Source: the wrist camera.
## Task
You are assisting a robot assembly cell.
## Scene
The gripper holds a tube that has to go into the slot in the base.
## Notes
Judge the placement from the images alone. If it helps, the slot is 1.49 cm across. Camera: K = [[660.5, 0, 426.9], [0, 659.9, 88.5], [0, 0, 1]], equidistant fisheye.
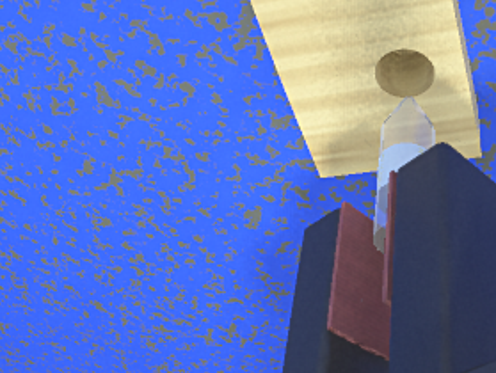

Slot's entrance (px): [404, 74]
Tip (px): [408, 101]
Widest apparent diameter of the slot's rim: 60 px
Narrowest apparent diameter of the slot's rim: 48 px
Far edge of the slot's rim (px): [403, 97]
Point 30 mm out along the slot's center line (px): [401, 158]
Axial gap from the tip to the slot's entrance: 9 mm
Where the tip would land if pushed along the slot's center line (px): [409, 78]
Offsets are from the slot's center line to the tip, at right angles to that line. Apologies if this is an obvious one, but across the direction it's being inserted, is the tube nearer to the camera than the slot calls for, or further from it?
further
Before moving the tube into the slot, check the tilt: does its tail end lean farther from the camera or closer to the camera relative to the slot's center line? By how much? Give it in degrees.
0.0 deg
